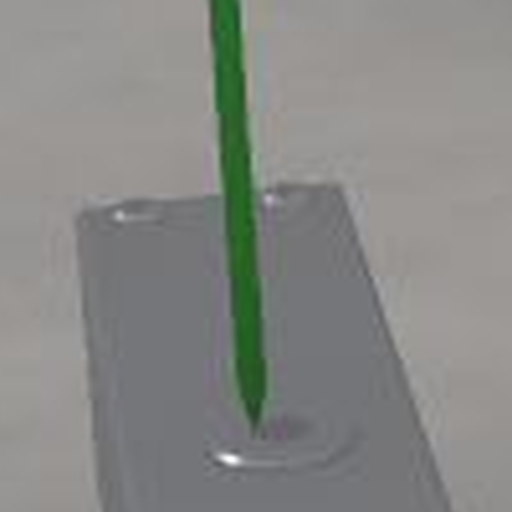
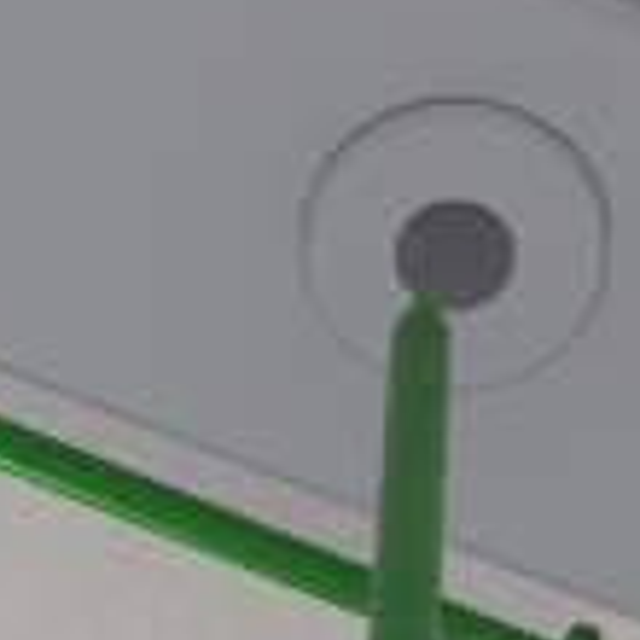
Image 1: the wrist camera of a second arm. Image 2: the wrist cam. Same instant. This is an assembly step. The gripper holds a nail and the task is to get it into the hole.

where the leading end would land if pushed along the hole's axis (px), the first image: [255, 430]
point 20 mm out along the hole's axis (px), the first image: [264, 194]
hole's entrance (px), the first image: [281, 429]
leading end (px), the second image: [423, 297]
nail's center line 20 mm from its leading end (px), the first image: [237, 193]
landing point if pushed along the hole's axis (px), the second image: [424, 295]
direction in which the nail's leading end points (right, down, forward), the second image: [0.05, -0.59, 0.80]
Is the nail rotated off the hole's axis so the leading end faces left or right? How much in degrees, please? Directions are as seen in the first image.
0°
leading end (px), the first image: [255, 428]
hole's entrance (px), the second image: [454, 255]
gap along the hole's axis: 0.1 mm
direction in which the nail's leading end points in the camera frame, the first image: [0.03, 0.96, 0.29]
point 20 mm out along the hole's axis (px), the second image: [443, 505]
